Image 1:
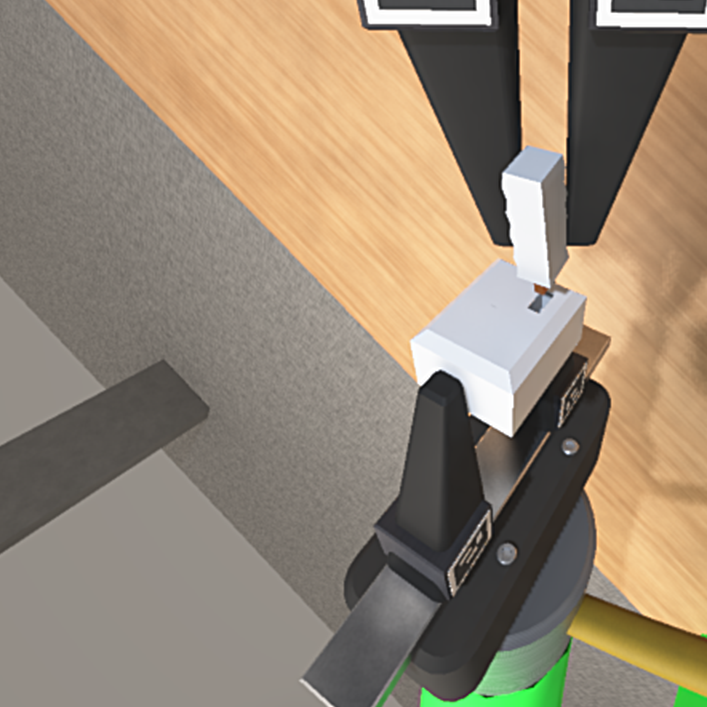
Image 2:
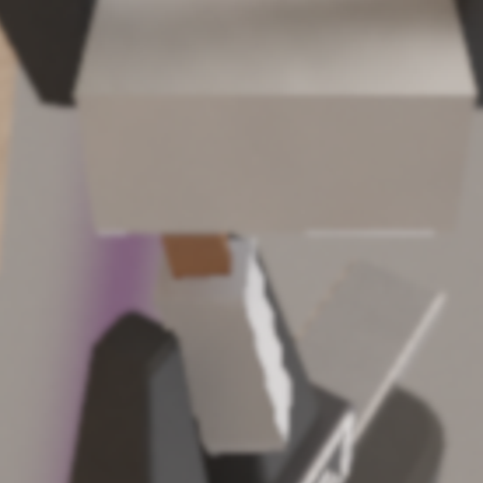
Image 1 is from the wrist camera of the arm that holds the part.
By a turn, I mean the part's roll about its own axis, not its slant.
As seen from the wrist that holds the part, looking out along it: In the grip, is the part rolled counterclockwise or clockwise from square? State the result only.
clockwise
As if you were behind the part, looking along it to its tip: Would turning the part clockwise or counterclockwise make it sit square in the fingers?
counterclockwise
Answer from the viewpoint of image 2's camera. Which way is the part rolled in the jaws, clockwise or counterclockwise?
counterclockwise
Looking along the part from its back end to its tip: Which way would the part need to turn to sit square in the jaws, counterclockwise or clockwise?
counterclockwise
